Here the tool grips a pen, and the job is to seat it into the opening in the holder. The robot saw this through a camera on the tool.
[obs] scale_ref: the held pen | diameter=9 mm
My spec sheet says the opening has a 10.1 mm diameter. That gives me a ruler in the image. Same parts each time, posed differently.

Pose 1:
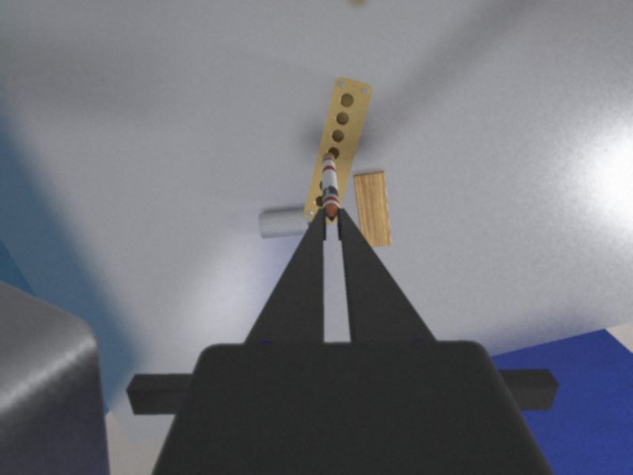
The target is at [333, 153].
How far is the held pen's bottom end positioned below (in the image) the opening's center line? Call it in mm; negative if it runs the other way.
0

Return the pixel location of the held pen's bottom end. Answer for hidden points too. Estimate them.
[328, 157]

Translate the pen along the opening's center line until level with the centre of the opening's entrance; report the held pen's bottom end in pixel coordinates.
[330, 153]

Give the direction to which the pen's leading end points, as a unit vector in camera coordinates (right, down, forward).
[0.00, -0.42, 0.91]

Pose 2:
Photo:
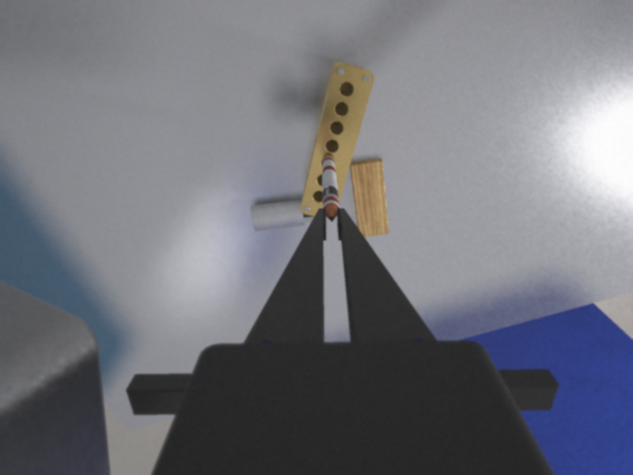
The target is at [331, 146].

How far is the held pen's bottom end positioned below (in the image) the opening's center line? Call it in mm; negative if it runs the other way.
7

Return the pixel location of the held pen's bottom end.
[328, 157]

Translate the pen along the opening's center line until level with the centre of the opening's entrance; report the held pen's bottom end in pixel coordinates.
[328, 154]

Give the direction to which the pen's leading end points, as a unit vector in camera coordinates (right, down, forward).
[0.00, -0.42, 0.91]

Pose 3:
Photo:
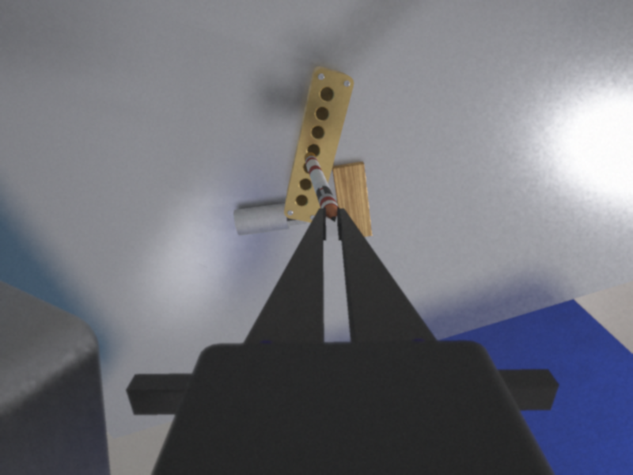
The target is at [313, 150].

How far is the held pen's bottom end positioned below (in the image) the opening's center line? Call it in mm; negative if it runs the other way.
3

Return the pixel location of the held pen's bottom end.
[309, 157]

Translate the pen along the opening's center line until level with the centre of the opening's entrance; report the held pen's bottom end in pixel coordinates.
[309, 154]

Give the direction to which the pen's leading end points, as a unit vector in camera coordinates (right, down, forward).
[-0.13, -0.42, 0.90]

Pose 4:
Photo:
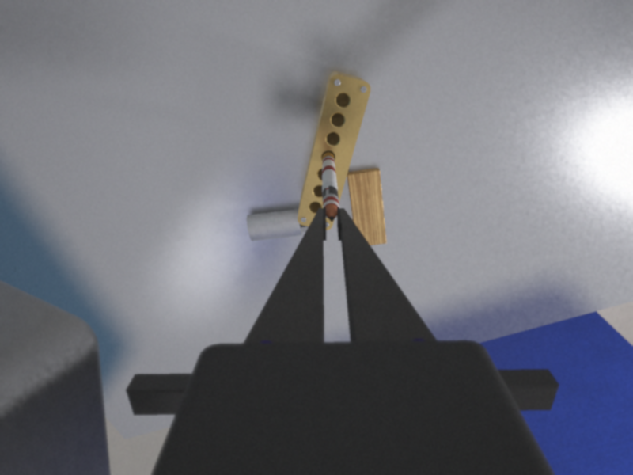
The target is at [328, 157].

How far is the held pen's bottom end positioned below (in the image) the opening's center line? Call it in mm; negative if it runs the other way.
0

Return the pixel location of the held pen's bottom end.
[328, 157]

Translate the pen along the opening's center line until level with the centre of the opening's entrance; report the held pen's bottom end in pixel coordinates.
[328, 157]

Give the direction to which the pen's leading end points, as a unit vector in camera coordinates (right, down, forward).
[0.00, -0.42, 0.91]

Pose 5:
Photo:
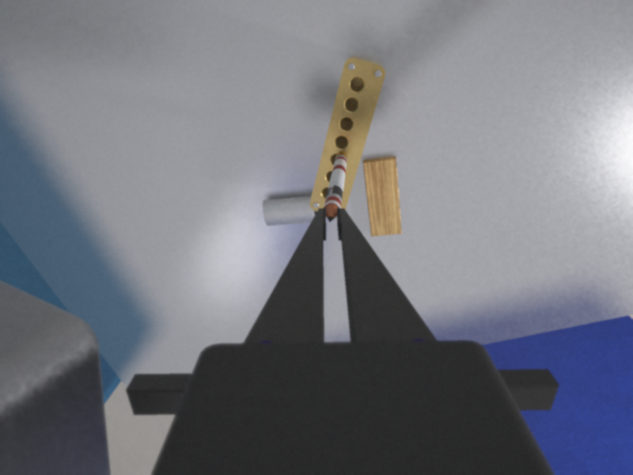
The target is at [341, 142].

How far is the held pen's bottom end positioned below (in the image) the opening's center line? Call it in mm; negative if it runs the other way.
9

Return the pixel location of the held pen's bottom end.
[341, 156]

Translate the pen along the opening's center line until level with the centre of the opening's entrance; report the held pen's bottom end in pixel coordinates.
[342, 154]

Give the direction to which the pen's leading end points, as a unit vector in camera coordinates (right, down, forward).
[0.09, -0.43, 0.90]

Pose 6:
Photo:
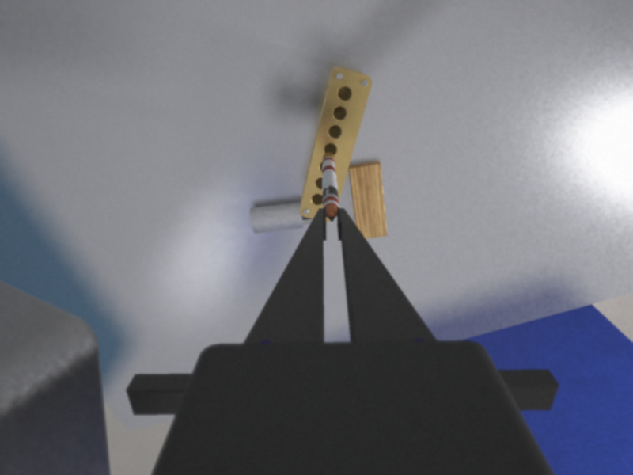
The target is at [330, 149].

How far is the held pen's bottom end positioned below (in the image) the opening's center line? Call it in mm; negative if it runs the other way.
4

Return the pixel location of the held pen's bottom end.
[328, 157]

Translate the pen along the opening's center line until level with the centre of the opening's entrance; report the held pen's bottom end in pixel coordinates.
[328, 154]

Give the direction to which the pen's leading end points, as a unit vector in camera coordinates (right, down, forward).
[0.00, -0.42, 0.91]

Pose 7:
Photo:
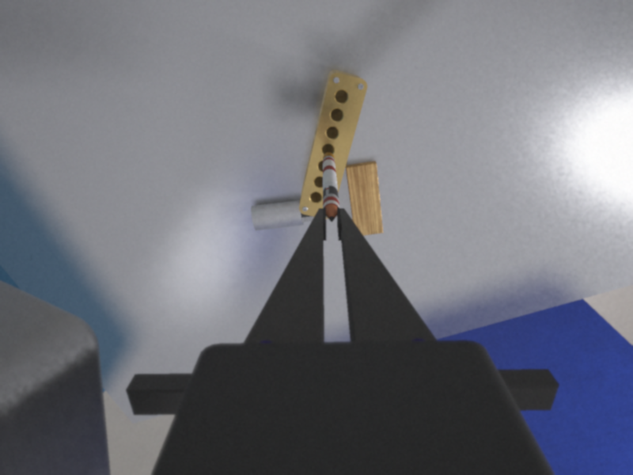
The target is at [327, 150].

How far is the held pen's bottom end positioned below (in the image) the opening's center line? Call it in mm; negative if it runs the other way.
0

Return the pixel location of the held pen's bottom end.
[328, 157]

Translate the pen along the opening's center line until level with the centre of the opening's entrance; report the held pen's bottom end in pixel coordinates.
[328, 150]

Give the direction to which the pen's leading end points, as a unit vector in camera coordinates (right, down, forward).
[0.00, -0.43, 0.91]

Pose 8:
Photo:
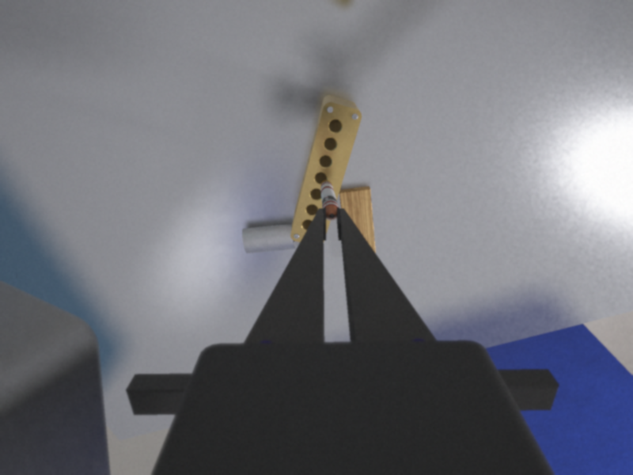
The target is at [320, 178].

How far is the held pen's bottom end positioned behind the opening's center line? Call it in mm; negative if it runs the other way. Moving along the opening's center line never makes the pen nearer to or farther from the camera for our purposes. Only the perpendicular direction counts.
2

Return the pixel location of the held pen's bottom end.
[326, 185]

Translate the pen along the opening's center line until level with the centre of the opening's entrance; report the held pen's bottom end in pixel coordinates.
[326, 180]

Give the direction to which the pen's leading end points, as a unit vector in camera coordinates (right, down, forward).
[-0.01, -0.24, 0.97]
